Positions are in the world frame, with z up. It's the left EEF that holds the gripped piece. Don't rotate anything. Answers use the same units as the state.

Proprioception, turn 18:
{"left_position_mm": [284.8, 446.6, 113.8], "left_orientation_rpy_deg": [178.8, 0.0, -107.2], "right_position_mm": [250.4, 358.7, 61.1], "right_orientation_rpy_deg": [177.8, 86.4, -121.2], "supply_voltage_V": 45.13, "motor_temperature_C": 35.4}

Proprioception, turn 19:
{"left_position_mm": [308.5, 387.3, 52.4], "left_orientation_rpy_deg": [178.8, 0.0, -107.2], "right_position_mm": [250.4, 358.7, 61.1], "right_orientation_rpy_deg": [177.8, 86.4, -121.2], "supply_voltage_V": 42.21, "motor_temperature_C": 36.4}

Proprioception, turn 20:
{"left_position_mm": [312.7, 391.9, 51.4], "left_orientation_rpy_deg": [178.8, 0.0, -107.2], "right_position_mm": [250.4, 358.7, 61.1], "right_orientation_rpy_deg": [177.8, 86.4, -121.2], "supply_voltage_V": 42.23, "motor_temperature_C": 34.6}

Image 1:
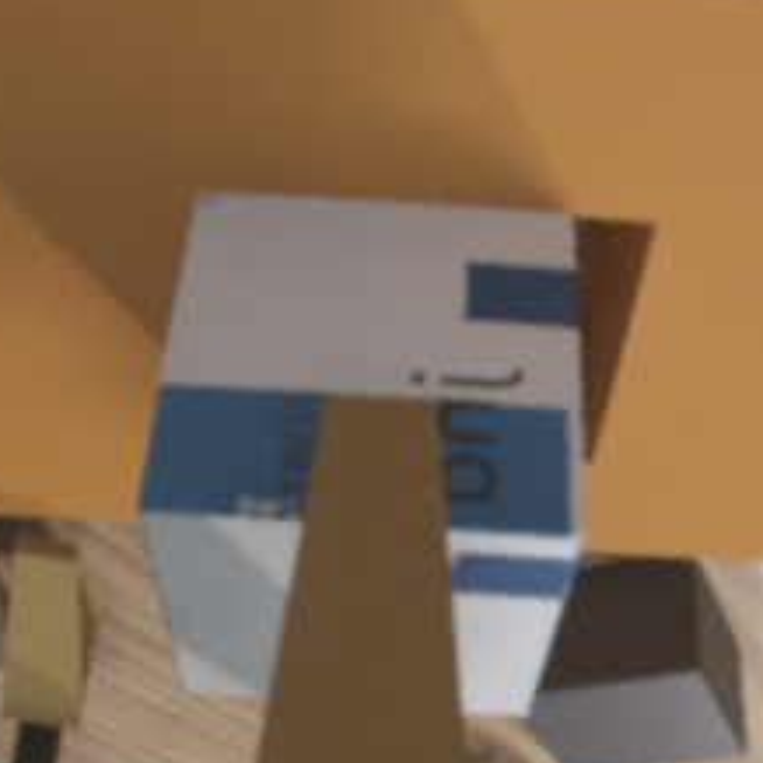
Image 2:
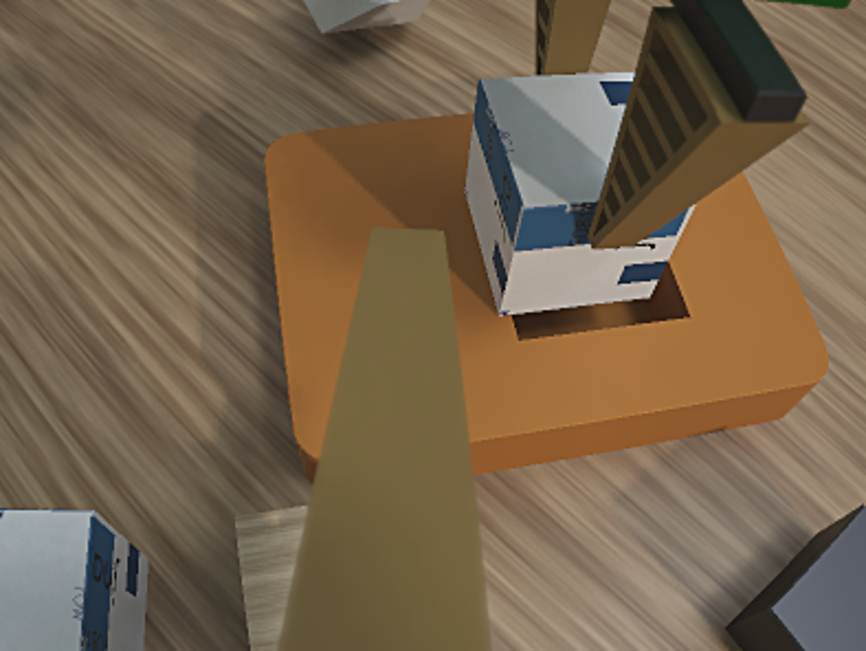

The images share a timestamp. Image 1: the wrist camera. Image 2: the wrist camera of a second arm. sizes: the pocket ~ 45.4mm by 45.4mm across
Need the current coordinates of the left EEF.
[312.7, 391.9, 51.4]
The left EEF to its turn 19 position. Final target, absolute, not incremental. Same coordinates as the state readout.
[308.5, 387.3, 52.4]
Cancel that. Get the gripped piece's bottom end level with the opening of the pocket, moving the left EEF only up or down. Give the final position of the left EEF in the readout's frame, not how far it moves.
[312.7, 391.9, 51.2]
